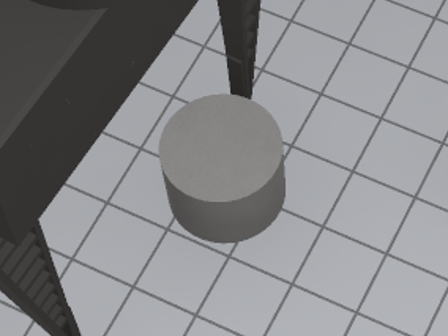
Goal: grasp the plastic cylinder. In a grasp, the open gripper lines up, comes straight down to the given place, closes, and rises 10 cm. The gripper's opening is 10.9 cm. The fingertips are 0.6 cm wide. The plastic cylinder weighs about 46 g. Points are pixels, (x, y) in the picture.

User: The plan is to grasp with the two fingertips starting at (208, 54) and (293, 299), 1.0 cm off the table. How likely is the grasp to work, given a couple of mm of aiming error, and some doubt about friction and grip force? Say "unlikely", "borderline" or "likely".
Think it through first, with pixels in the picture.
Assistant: Way in: clear.
The fingers overlap it by 2.3 cm from their tips.
Width at the pads: 4.1 cm
Once gripped, the pads press on it about 15° from head-on.
Weight: about 46 g
Center of mass: (223, 169), 0.9 cm horizontally from the middle of where it's gripped
The pads can hold that.
Answer: likely
